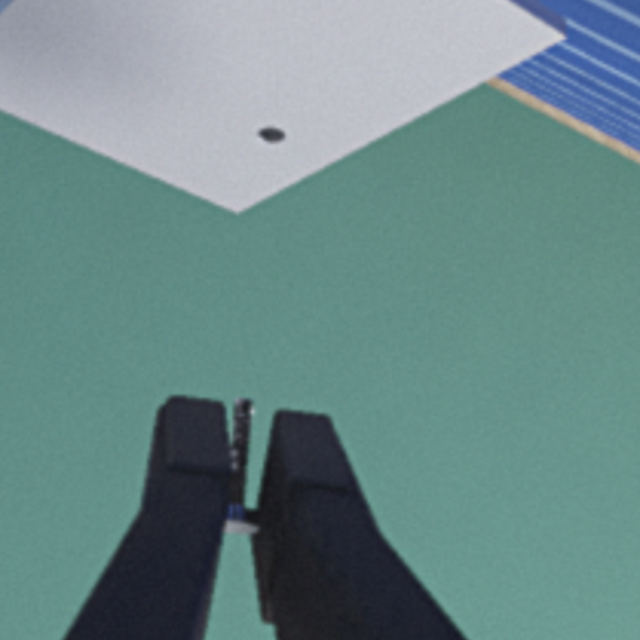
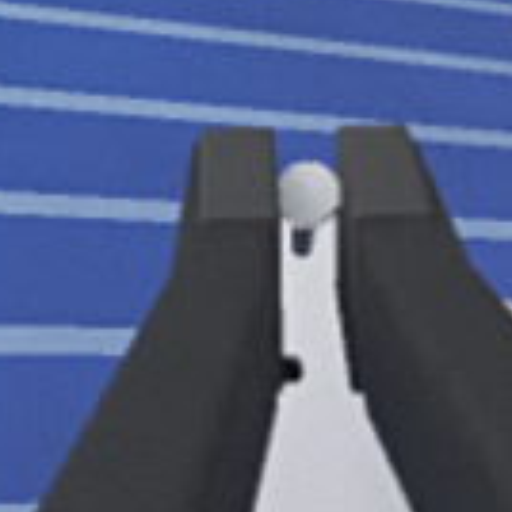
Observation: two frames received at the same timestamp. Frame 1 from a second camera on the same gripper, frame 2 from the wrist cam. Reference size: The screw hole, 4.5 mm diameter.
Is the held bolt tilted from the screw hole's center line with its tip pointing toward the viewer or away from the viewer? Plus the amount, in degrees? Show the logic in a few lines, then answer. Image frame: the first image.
Tip at (244, 400)
10 mm back along its center line: (238, 465)
If it were straight, that would be at (238, 465)
The difference has a component of 0.0 px away from the viewer
At about 1.95 px/mm, that's 0.0 / 1.95 = 0.0 mm
Its rear end leans asin(0.0 / 10) = 0° that way
Final answer: 0°
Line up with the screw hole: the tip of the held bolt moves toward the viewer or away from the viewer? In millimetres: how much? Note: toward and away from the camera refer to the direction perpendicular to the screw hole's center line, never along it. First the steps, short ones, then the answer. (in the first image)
The first image: tip at (244, 400), screw hole at (271, 135)
The second image: tip at (301, 247), screw hole at (289, 369)
Let g be the gap along the axis, d the offset away from the first image's camera, and s the offset to the right in the first image
s ≈ -0.8 mm
In the first image it looks 39.0 mm out along the axis: 0.85 g + 0.52 d = 39.0
In the second image it looks 14.6 mm out along the axis: 0.25 g + 0.93 d - 0.28 s = 14.6
Solving: g = 43.6 mm, d = 3.7 mm
Final answer: 3.7 mm toward
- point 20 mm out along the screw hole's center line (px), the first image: (262, 248)
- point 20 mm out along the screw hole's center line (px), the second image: (294, 331)
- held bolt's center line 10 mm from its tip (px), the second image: (304, 220)
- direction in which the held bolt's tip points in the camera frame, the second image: [0.01, 0.45, 0.89]
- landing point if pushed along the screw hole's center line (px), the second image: (290, 343)
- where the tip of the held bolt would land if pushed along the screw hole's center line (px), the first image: (265, 147)
